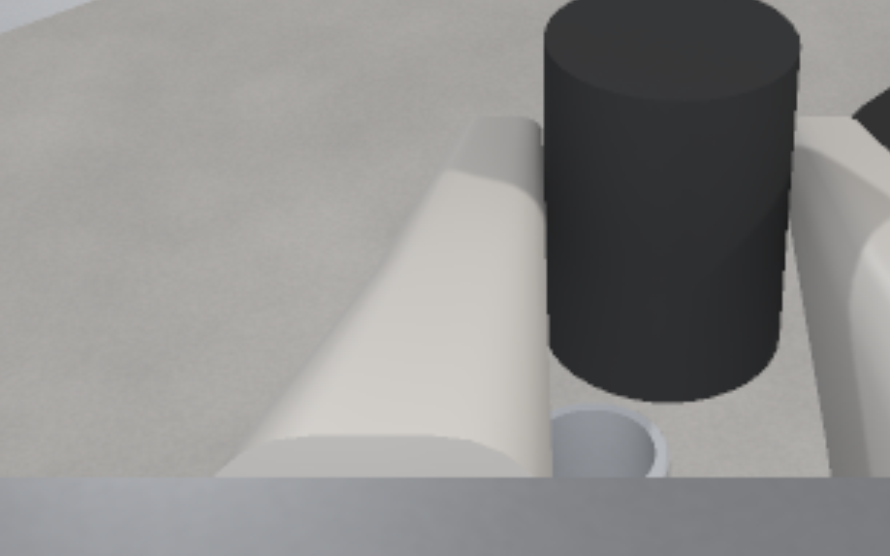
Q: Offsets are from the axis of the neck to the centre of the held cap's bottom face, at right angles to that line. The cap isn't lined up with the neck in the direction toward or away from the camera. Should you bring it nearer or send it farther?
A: Nearer
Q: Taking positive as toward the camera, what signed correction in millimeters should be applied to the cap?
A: +4.6 mm
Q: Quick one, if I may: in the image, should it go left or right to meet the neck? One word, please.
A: left
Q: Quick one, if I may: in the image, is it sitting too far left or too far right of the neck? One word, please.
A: right
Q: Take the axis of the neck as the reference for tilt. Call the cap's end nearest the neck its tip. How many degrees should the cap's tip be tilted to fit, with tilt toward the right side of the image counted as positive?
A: 3°
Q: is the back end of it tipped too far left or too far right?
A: right
